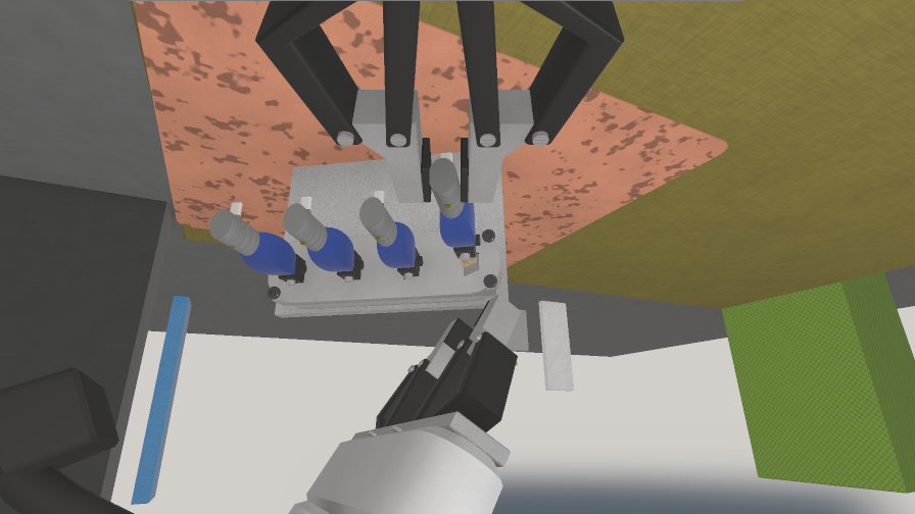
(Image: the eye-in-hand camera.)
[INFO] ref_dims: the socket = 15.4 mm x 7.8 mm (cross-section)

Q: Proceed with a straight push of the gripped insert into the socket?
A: Yes. It's lined up and straight, so slide it straight in.
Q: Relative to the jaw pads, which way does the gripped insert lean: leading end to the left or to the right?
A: right
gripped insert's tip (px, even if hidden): (469, 255)
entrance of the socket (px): (471, 261)
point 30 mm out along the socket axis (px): (464, 240)
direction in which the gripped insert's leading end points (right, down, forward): [0.14, 0.33, 0.93]
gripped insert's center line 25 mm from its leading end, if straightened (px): (463, 236)
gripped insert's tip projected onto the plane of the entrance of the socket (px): (471, 260)
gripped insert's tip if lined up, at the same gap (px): (469, 256)
